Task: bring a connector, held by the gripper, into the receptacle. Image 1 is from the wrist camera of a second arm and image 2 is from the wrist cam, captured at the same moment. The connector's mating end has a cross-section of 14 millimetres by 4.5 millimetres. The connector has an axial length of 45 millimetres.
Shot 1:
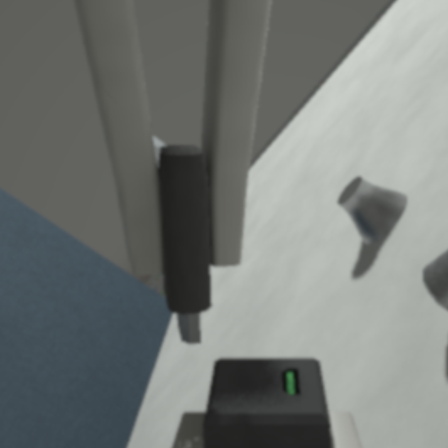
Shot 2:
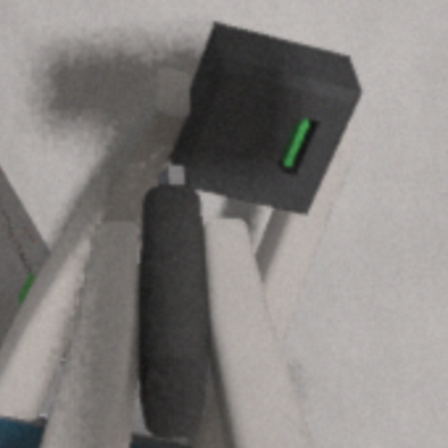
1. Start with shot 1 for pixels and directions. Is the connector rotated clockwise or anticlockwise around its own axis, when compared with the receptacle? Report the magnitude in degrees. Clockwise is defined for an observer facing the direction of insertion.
13.5° anticlockwise
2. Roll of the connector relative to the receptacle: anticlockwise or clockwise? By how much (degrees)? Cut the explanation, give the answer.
13.5° anticlockwise
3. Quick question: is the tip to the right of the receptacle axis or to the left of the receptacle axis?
Left
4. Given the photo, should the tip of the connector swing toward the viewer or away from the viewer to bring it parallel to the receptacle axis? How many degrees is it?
0.0°
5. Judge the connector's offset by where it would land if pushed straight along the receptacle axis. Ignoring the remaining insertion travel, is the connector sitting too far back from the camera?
No.
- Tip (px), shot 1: [188, 332]
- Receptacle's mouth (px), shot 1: [290, 380]
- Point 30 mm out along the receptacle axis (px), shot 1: [292, 274]
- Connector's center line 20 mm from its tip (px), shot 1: [185, 256]
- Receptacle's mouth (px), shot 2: [296, 146]
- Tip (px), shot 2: [169, 194]
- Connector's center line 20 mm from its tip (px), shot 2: [171, 271]
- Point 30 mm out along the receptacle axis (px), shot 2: [320, 249]
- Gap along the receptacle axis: 16.8 mm
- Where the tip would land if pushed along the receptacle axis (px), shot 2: [167, 140]
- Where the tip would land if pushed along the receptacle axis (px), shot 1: [190, 392]
